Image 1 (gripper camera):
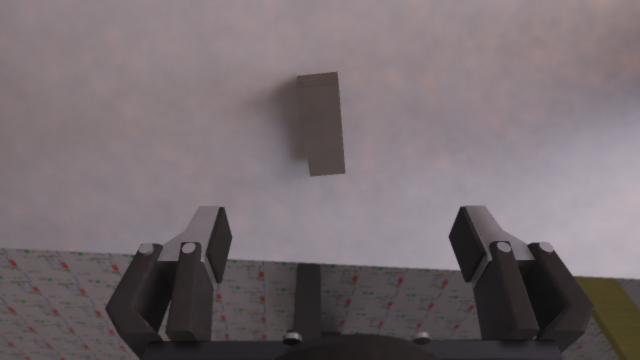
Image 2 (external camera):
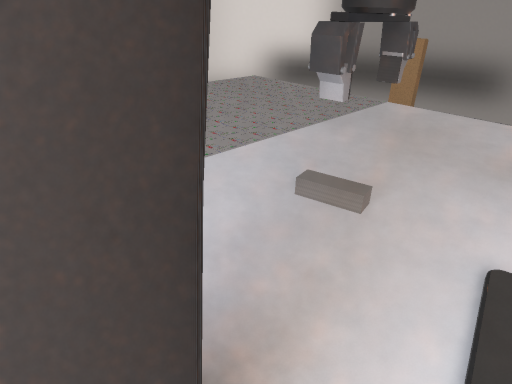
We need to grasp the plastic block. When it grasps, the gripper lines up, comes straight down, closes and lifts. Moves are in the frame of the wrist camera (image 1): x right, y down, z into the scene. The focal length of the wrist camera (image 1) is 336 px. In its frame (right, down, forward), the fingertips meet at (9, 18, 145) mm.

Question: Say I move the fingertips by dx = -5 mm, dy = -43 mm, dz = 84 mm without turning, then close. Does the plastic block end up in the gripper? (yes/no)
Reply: no

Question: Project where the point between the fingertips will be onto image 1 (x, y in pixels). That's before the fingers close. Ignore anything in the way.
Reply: (326, 143)

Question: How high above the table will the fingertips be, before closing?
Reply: 24 mm

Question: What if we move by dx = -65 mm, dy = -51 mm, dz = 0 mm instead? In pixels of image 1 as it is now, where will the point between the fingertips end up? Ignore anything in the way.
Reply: (190, 103)

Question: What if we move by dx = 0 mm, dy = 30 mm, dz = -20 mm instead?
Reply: (344, 309)

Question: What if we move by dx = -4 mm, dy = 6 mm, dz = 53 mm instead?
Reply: (328, 221)

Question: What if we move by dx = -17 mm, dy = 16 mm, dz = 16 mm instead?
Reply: (303, 251)
